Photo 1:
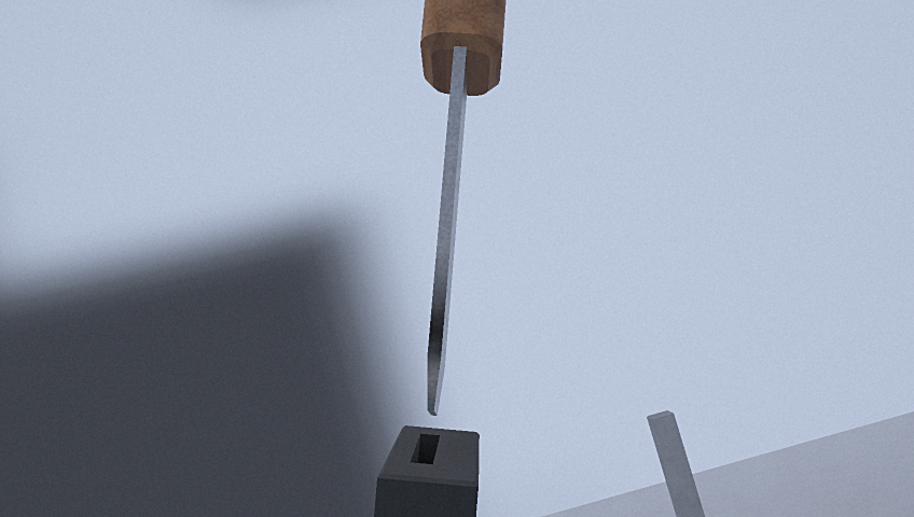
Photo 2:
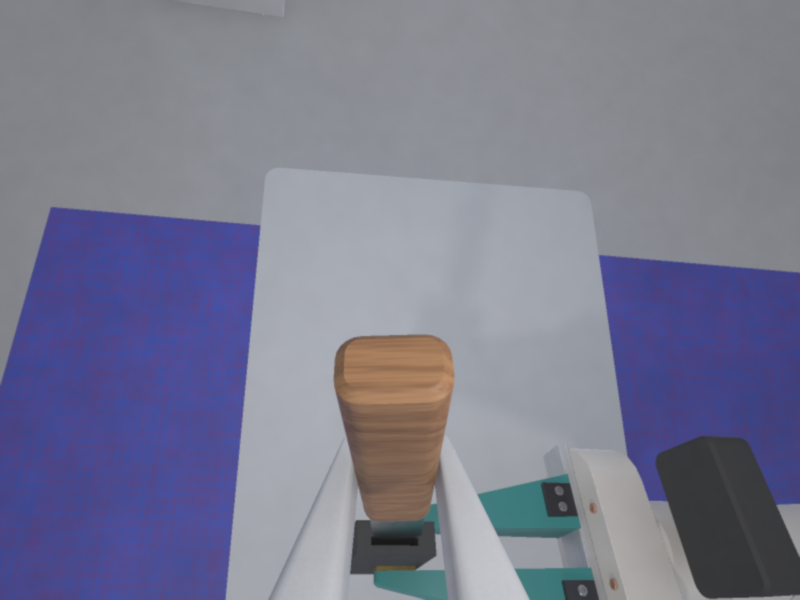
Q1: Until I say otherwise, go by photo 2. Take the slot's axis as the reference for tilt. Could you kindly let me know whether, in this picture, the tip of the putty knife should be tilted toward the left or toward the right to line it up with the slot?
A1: The tip should be tilted toward the left.
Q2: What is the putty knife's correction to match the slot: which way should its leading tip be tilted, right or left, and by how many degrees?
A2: Left, 13 degrees
